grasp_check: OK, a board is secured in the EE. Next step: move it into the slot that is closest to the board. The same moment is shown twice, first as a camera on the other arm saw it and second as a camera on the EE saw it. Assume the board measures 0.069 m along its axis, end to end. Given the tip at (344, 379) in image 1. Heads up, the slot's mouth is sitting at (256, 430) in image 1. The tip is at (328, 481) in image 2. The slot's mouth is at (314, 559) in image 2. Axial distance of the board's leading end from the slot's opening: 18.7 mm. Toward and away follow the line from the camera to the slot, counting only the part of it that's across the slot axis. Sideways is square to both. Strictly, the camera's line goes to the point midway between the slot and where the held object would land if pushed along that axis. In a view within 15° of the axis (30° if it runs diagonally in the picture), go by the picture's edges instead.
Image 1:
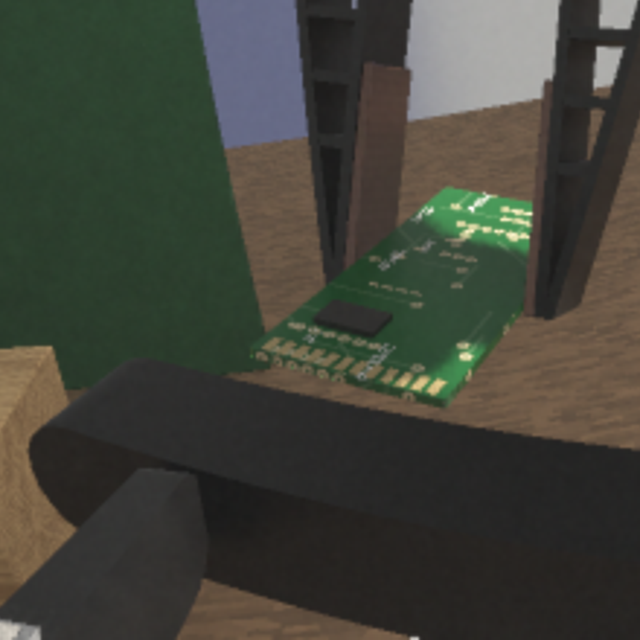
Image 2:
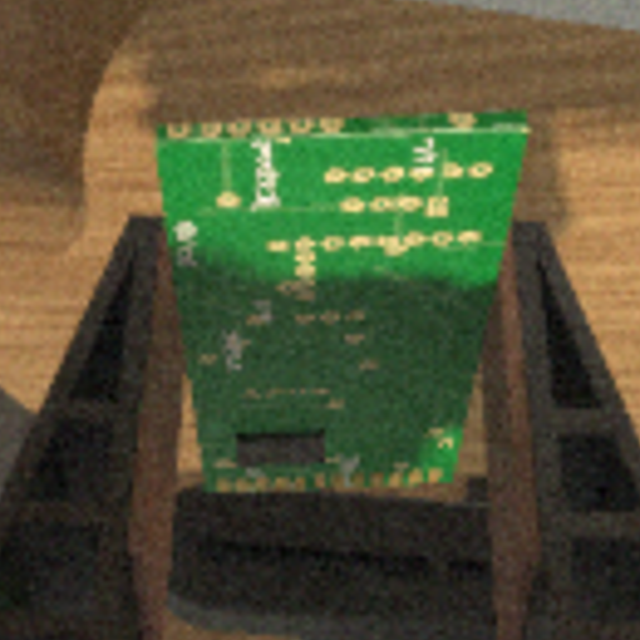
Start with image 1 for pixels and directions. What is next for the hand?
Swing the board's rear end 7° to the near side, pivoting on its tip. Twist it 7° clockwise, as seen from its rear end. Shift the board 3.2 mm left and 3.4 mm to the near side. Then push it straight in.

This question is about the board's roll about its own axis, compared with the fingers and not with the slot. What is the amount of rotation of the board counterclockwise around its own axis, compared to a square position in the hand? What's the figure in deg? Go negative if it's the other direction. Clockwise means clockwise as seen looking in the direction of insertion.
4
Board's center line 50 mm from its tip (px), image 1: (481, 241)
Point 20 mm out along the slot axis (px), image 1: (342, 341)
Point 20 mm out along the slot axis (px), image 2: (325, 521)
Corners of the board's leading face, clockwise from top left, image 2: (205, 479), (450, 468), (451, 482), (205, 493)
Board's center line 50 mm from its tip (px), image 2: (337, 255)
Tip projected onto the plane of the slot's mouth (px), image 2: (318, 520)
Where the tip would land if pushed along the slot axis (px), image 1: (264, 463)

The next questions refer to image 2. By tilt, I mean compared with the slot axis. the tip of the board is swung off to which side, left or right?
right

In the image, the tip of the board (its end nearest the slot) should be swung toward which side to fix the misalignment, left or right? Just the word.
left

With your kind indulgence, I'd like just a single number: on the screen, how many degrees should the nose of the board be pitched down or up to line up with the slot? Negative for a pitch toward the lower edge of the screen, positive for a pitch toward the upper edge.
+7°

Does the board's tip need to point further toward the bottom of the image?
No
